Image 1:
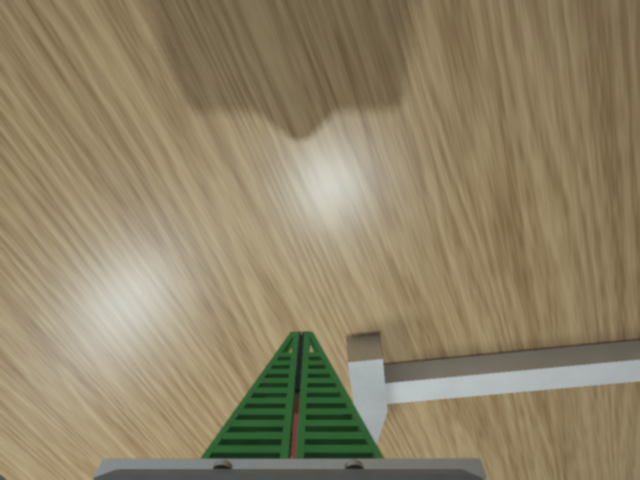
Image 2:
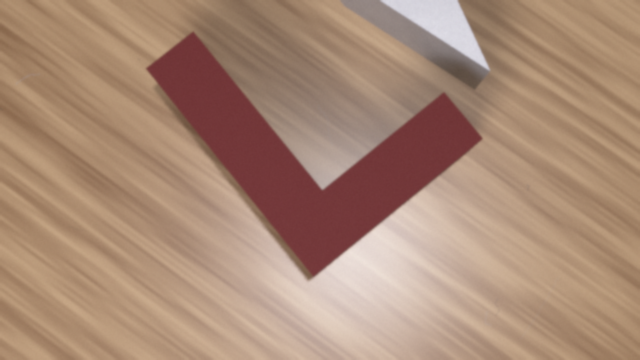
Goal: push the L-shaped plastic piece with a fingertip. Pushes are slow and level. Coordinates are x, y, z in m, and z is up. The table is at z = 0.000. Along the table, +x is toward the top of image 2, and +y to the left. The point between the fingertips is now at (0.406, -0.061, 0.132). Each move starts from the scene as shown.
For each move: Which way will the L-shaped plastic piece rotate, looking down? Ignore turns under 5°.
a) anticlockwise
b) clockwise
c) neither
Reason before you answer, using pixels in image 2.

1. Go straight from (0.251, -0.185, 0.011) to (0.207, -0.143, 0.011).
Center of mass: (308, 164)
Path: (337, 72) to (197, 217)
Looking along the push, its line passes 0.014 m right of the center of mass.
Pushing on the right turns it counterclockwise.
Answer: a

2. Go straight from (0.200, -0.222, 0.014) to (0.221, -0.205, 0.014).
Center of mass: (308, 164)
Path: (464, 241) to (405, 169)
Looking along the push, its line passes 0.021 m right of the center of mass.
Pushing on the right turns it counterclockwise.
Answer: a

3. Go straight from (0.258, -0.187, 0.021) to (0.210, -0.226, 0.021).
Center of mass: (308, 164)
Path: (345, 40) to (480, 202)
Looking along the push, its line passes 0.031 m left of the center of mass.
Pushing on the left turns it clockwise.
Answer: b

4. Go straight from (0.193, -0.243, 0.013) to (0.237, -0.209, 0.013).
Center of mass: (308, 164)
Path: (535, 262) to (419, 115)
Looking along the push, its line passes 0.036 m right of the center of mass.
Pushing on the right turns it counterclockwise.
Answer: a
